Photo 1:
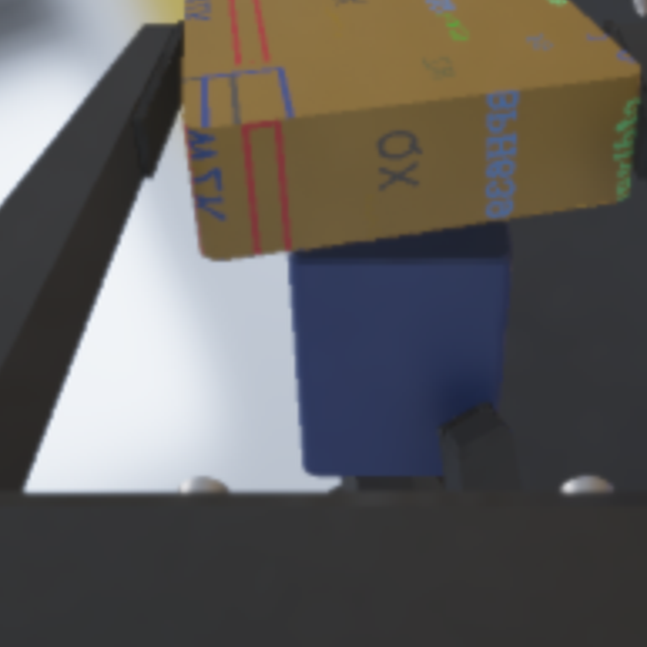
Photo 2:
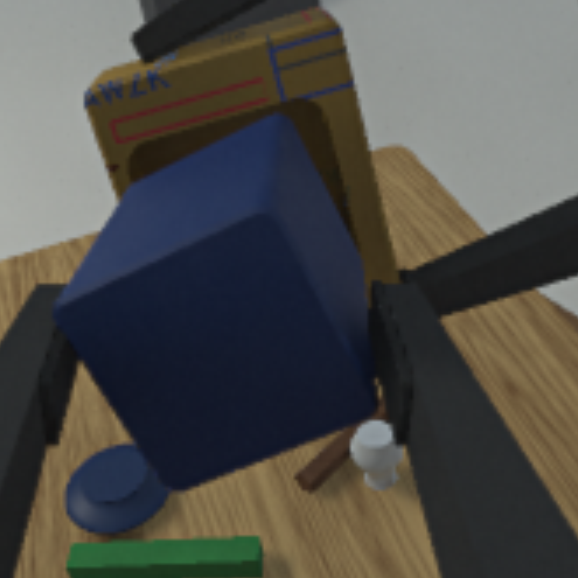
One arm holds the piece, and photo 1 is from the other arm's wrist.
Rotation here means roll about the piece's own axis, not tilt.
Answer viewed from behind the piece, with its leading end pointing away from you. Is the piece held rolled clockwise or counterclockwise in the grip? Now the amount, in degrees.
Counterclockwise, 28°
